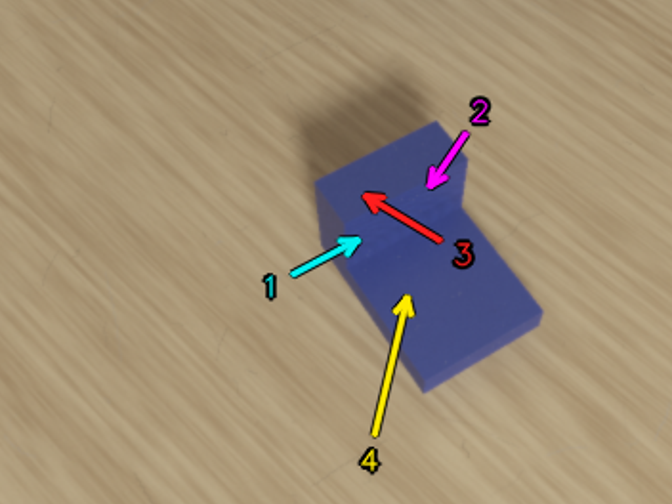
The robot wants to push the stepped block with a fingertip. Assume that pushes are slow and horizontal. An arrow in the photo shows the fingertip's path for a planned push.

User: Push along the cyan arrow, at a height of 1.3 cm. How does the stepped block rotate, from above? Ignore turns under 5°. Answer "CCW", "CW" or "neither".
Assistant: CW
